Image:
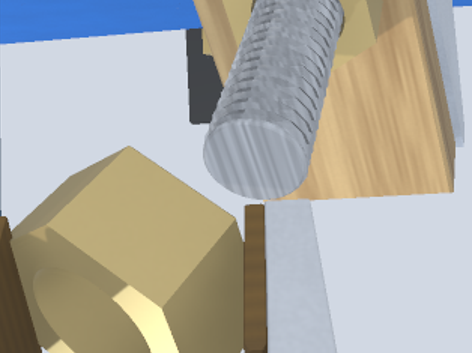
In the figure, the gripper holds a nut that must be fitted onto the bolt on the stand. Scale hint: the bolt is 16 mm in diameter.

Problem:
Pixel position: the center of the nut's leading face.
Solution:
[166, 241]
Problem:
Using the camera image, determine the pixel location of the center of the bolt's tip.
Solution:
[253, 163]
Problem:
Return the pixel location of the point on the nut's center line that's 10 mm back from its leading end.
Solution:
[112, 302]
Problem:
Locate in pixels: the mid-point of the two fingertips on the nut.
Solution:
[138, 280]
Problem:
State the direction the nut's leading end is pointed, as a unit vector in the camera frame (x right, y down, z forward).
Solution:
[0.50, -0.49, 0.71]
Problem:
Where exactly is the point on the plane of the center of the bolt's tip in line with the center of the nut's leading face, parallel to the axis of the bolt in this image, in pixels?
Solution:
[212, 118]
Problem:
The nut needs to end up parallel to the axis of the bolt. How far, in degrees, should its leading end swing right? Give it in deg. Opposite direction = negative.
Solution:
-19
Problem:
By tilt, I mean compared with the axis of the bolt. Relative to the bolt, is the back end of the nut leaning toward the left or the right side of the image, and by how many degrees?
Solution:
Toward the left side, 19 degrees
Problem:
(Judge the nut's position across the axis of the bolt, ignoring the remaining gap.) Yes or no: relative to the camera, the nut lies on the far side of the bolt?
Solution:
No
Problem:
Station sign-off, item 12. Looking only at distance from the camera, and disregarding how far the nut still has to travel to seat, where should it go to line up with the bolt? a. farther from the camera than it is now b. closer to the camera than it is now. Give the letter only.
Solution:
a
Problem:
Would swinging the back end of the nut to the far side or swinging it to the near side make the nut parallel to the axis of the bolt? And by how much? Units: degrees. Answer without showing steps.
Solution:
Near side, 7 degrees
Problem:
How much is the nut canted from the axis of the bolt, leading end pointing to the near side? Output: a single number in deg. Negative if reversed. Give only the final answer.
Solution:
+7
